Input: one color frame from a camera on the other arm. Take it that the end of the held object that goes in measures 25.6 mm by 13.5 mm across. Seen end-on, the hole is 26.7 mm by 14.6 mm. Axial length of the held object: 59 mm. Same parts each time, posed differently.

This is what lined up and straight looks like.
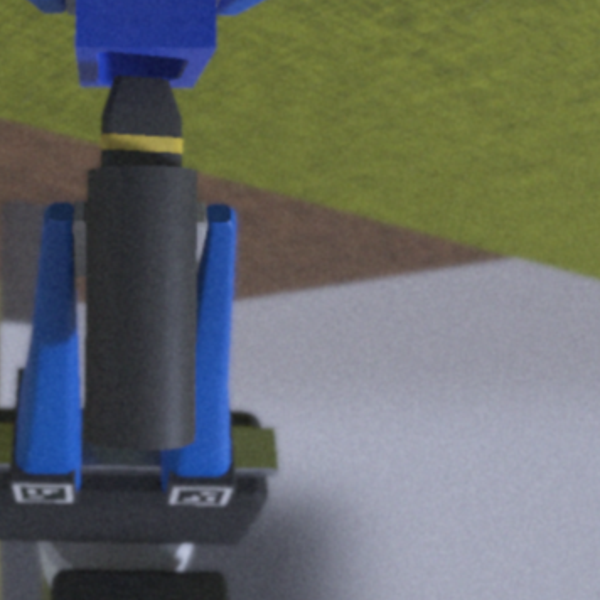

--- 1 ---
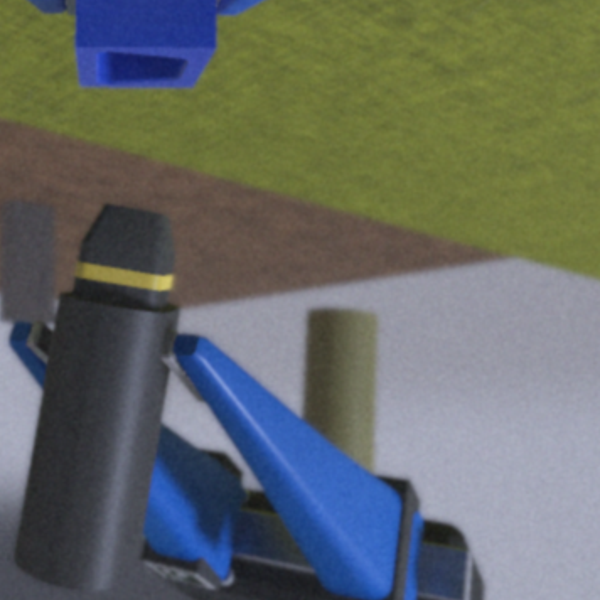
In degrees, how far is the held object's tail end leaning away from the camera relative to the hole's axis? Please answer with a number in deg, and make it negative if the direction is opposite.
0
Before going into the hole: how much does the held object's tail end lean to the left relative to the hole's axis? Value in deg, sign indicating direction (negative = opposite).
9
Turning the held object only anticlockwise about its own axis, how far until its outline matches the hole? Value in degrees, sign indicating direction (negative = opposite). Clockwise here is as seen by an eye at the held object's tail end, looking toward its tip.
-12

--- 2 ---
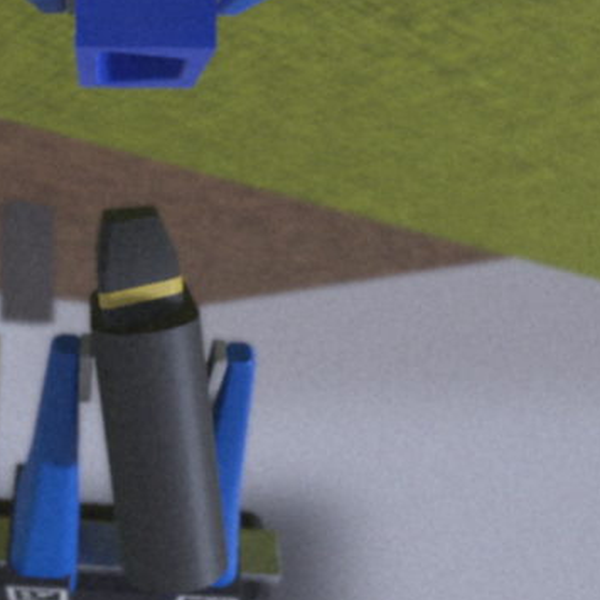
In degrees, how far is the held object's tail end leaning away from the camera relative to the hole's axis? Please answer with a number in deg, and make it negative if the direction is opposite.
11
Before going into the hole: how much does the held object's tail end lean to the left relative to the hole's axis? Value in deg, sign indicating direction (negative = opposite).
-8
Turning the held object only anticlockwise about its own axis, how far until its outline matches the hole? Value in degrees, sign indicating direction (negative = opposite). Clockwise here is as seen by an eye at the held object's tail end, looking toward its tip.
0

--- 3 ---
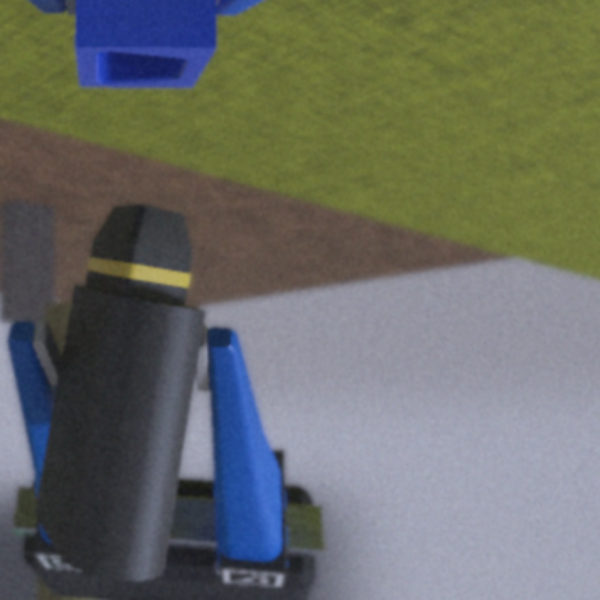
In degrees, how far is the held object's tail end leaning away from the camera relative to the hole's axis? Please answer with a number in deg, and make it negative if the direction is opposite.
-2
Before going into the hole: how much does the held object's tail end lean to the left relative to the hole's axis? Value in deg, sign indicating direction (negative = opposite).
9
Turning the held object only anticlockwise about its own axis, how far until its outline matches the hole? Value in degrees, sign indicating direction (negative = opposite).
15

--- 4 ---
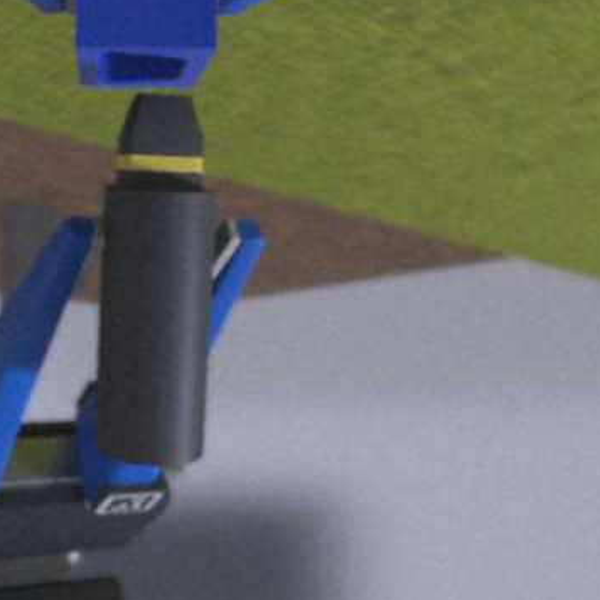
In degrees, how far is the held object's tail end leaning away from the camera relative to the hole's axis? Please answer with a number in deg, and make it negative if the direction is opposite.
5
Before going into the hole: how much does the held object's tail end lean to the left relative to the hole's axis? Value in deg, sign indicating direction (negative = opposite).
2
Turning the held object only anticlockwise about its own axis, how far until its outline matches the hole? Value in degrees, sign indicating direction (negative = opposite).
1

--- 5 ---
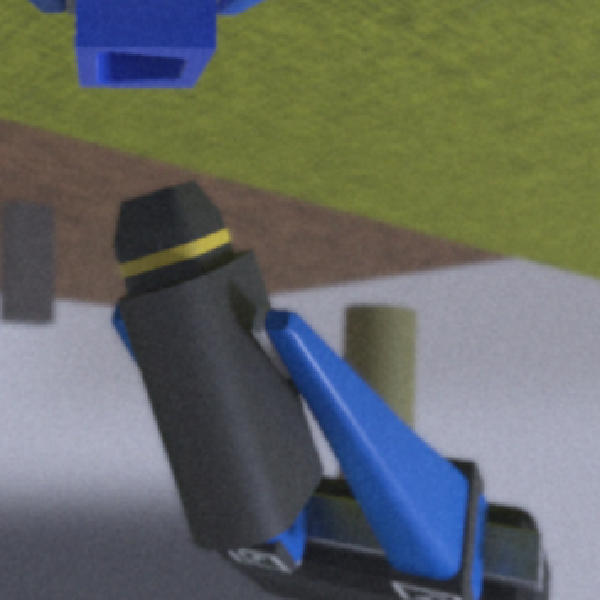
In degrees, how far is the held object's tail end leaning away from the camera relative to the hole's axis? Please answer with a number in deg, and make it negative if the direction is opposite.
2
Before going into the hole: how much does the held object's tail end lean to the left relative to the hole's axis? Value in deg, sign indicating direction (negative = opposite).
-18
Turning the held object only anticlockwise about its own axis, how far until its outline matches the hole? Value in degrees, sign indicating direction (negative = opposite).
-30
